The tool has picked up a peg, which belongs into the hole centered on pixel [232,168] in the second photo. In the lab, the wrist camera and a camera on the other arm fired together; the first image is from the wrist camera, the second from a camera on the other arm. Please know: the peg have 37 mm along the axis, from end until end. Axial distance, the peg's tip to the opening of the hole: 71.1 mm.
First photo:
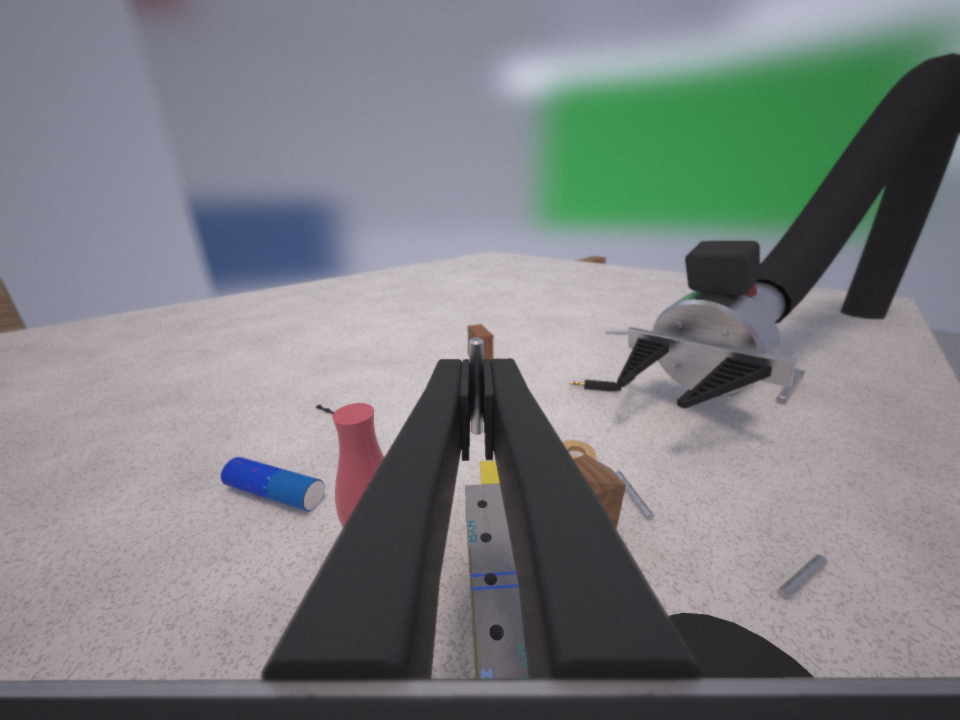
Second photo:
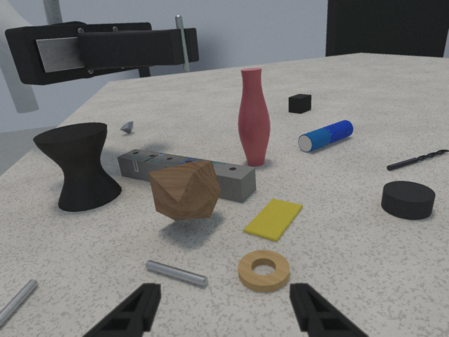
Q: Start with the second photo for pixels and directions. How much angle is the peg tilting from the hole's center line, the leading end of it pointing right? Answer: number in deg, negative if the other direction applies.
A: 1
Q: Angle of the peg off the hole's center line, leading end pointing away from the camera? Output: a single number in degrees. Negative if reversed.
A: -1
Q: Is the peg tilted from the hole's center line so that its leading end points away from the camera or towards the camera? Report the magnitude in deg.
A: towards, 1°
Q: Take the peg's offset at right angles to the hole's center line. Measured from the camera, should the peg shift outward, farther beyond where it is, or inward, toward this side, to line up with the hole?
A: Inward
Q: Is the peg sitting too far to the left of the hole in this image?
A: Yes
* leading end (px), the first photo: [477, 432]
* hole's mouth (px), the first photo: [482, 504]
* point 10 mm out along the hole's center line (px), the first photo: [482, 489]
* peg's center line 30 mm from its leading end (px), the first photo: [476, 359]
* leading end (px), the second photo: [186, 71]
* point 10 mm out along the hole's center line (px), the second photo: [231, 156]
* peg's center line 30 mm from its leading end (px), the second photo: [179, 27]
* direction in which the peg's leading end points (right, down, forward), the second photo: [0.11, 0.91, 0.39]
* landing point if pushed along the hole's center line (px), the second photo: [198, 160]
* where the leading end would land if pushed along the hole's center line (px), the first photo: [478, 566]
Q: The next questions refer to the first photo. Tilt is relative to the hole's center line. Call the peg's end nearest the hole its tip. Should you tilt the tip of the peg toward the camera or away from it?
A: toward
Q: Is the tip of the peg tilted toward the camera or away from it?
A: away
